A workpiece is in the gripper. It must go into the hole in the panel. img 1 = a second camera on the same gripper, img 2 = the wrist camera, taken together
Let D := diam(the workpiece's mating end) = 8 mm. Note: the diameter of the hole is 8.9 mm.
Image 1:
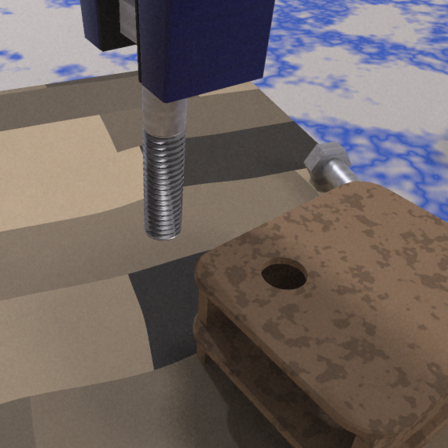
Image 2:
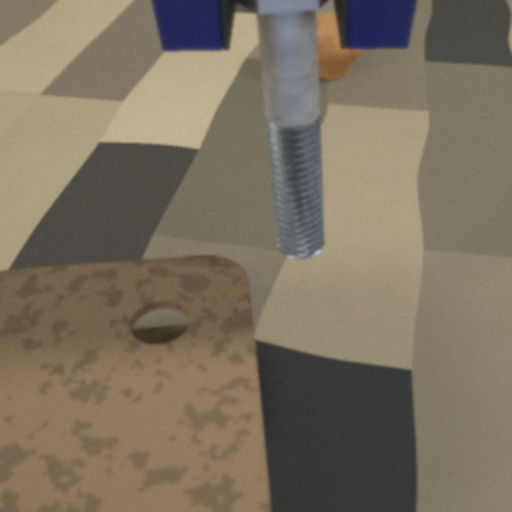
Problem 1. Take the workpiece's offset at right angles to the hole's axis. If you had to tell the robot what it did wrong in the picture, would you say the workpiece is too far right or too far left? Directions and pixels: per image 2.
I'd say it's too far right.

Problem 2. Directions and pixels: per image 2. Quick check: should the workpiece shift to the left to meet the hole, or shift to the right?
It should shift to the left.

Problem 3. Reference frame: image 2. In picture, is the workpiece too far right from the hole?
Yes

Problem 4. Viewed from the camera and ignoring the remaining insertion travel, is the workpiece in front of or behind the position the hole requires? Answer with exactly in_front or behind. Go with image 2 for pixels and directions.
behind

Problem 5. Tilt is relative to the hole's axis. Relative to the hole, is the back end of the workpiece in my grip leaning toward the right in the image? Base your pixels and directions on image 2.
No

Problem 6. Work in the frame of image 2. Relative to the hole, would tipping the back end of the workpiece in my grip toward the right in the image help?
Yes

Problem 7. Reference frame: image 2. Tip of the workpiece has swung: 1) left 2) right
2
